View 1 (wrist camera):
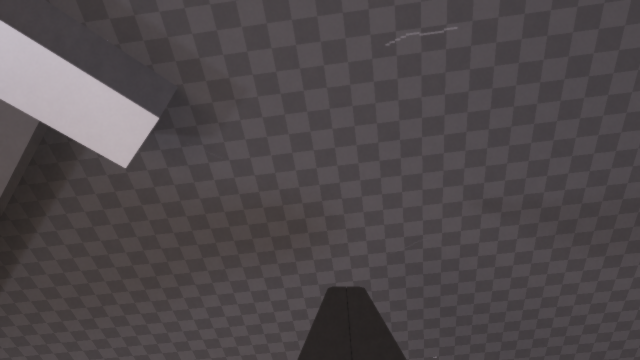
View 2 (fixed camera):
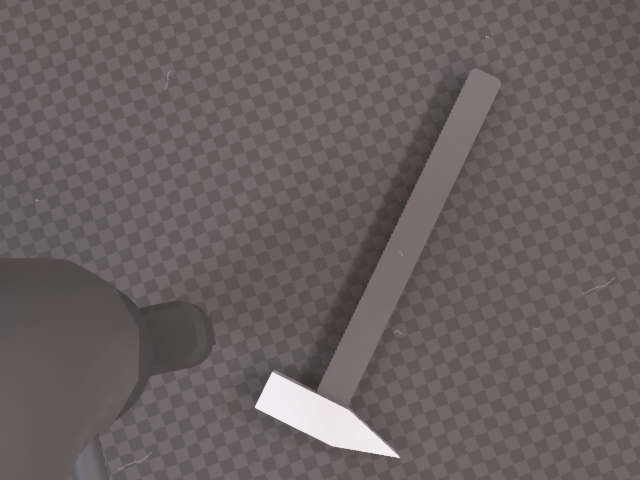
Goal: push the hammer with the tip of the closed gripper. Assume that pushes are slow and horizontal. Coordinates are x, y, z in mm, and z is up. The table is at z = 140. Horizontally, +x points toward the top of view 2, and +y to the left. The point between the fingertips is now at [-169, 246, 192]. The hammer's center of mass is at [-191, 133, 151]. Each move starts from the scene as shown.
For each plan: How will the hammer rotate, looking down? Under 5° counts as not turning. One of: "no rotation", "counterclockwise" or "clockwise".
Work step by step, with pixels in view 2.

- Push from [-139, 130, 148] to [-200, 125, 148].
Center of mass: [331, 388]
Path: [336, 304] to [344, 402]
Looking along the push, its line passes 7 mm left of the center of mass.
Pushing on the left turns it clockwise.
Answer: clockwise

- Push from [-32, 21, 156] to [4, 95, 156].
Center of mass: [331, 388]
Path: [507, 136] to [390, 81]
Looking along the push, its line passes 192 mm right of the center of mass.
Pushing on the right turns it counterclockwise.
Answer: counterclockwise

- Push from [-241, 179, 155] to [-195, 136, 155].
Center of mass: [331, 388]
Path: [257, 472] to [328, 396]
Looking along the push, its line passes 1 mm right of the center of mass.
That leaves almost no lever to turn it.
Answer: no rotation

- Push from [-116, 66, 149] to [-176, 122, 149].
Center of mass: [331, 388]
Path: [436, 268] to [350, 364]
Looking along the push, its line passes 1 mm right of the center of mass.
The fingertip meets that side 74° from head-on, so it slides along it, and the force ends up right of the center of mass.
That turns it counterclockwise.
Answer: counterclockwise

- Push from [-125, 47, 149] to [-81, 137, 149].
Center of mass: [331, 388]
Path: [467, 283] to [325, 214]
Looking along the push, its line passes 97 mm right of the center of mass.
Pushing on the right turns it counterclockwise.
Answer: counterclockwise

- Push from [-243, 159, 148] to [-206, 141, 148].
Center of mass: [331, 388]
Path: [290, 472] to [319, 413]
The line of the push goes through the center of mass.
That leaves almost no lever to turn it.
Answer: no rotation
